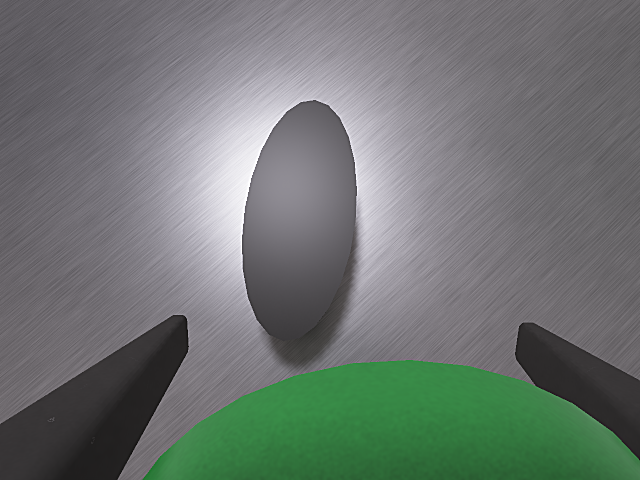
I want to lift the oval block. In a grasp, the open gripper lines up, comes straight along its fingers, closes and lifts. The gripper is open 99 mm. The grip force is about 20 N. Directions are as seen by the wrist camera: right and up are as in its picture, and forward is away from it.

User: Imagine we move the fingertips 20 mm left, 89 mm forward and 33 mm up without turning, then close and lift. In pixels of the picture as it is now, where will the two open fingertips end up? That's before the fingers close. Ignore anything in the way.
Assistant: (200, 230) and (397, 234)

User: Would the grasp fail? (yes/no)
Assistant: no
